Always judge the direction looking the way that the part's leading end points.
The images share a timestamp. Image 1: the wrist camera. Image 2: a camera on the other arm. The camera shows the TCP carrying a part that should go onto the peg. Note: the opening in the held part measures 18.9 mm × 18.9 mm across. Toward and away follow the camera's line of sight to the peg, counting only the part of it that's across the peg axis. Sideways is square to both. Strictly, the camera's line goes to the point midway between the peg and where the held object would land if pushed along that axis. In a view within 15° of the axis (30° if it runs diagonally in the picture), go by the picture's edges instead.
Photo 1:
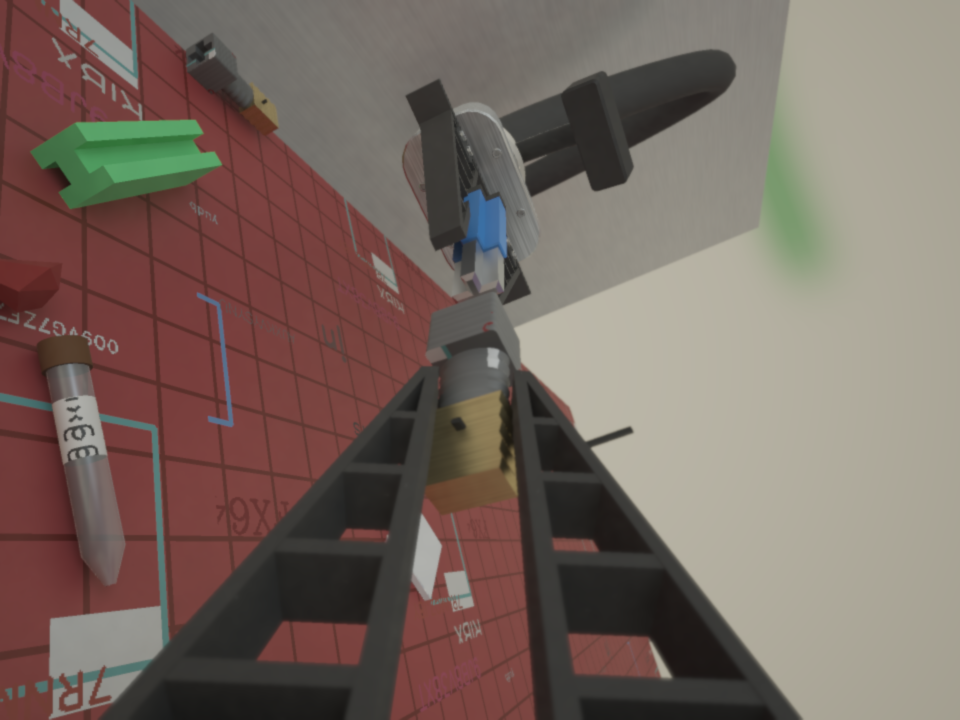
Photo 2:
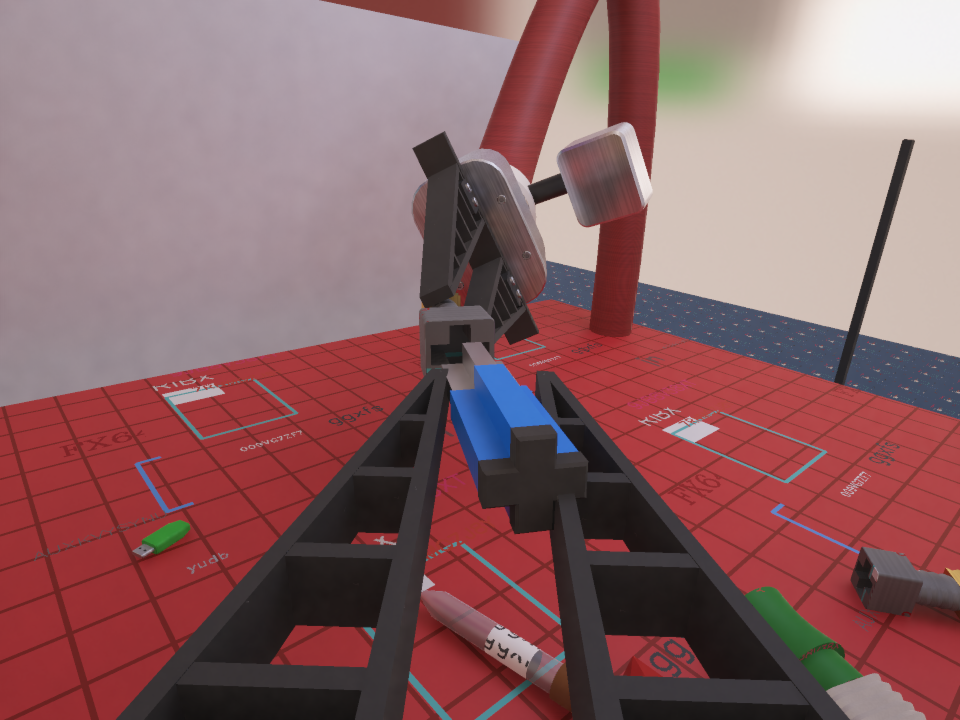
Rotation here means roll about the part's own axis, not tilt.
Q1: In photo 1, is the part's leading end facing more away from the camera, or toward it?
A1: Away
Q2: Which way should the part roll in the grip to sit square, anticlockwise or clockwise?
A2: Clockwise
